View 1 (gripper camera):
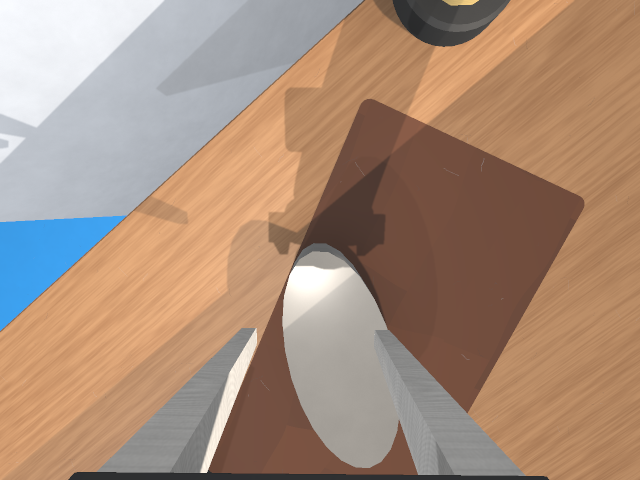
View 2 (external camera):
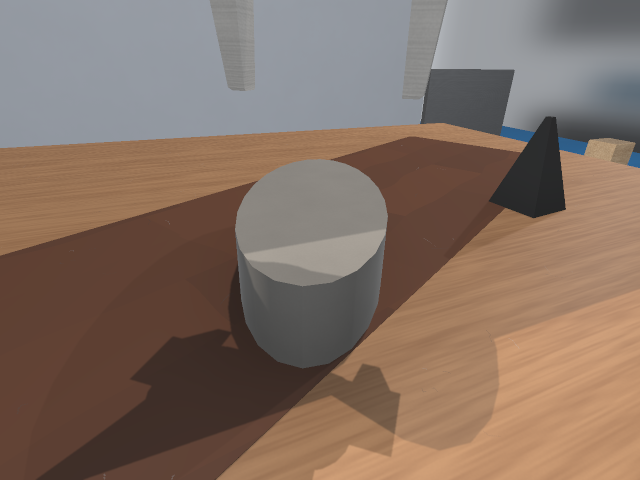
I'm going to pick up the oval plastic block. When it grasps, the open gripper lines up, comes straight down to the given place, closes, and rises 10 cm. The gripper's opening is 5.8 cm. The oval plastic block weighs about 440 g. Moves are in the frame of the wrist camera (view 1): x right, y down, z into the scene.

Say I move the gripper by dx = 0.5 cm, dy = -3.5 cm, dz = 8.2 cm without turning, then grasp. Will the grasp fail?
Yes
